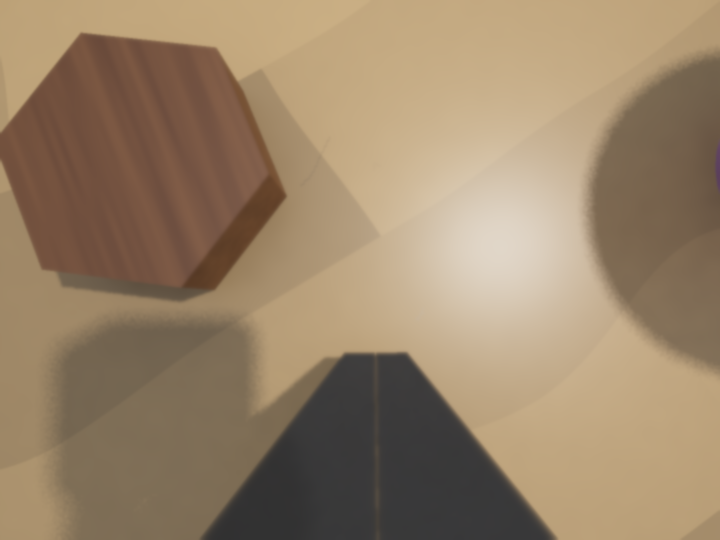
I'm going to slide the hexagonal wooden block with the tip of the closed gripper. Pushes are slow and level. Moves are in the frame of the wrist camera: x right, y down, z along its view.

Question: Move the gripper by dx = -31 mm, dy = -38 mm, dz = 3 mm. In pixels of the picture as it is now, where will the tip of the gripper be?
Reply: (232, 181)

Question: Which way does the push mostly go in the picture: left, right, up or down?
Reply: up

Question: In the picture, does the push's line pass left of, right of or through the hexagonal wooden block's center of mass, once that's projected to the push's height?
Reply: Right of it

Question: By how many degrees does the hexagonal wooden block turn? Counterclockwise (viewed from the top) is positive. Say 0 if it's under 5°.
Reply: 10

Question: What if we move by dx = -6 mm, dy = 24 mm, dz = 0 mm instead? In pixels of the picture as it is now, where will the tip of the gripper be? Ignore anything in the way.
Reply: (345, 480)

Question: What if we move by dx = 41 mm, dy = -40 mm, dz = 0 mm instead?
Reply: (571, 172)

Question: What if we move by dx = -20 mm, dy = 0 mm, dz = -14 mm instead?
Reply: (269, 377)
